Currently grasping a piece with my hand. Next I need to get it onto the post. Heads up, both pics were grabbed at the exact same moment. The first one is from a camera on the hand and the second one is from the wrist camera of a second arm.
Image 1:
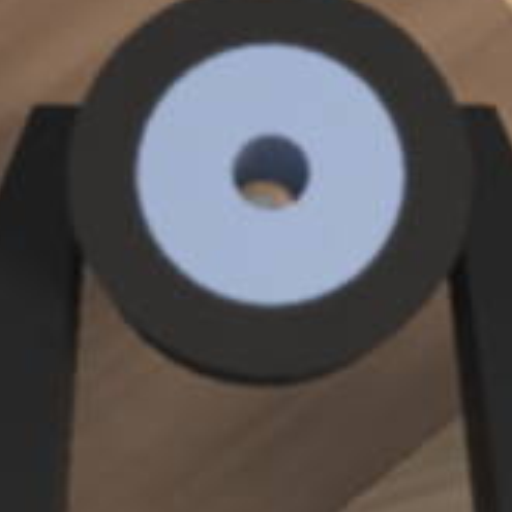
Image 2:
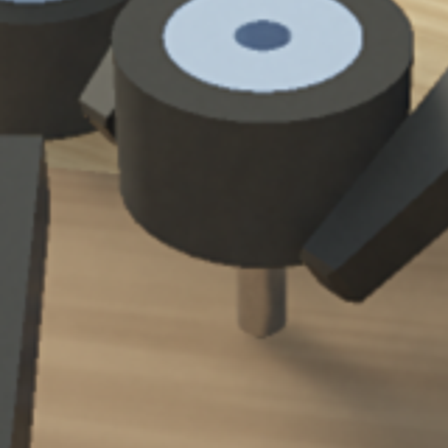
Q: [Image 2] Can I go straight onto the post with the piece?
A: Yes. It's lined up and straight, so guide it straight on.
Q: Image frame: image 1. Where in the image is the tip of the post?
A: (263, 214)
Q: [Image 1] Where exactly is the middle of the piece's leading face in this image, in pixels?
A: (263, 214)
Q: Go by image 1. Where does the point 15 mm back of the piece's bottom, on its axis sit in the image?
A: (268, 185)
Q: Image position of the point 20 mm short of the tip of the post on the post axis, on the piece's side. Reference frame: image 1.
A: (270, 175)
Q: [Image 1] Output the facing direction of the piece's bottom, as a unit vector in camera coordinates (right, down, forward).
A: [0.00, 0.20, 0.98]
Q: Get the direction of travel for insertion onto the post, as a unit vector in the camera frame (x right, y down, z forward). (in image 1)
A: [0.00, 0.20, 0.98]
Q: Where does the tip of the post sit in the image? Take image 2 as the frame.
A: (262, 183)
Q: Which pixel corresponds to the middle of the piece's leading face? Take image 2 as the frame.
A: (262, 182)
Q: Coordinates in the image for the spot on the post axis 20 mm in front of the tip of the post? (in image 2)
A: (263, 44)
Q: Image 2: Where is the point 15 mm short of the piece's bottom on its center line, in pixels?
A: (262, 79)
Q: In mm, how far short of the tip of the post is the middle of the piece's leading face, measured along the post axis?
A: 0.2 mm
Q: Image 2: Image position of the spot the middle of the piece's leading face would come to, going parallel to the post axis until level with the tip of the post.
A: (262, 183)
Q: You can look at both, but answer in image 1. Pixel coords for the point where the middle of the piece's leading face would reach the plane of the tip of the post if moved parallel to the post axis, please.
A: (263, 214)
